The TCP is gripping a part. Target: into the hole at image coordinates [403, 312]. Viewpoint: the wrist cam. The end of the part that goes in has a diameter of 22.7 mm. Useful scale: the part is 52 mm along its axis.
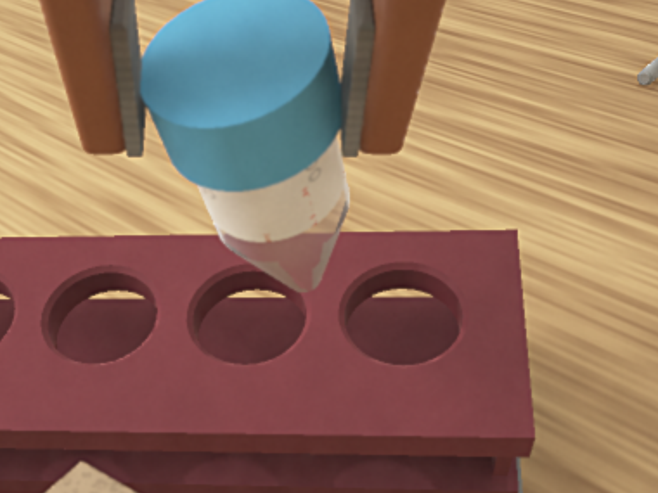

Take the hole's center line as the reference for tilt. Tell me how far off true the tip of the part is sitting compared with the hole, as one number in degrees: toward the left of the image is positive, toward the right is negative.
-8°
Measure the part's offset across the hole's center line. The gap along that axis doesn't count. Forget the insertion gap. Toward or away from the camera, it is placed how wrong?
Too much toward the camera
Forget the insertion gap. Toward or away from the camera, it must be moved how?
Away from the camera
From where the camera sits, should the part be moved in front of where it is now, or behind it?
behind
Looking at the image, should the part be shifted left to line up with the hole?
No
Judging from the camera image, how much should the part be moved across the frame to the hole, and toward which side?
18.3 mm toward the right
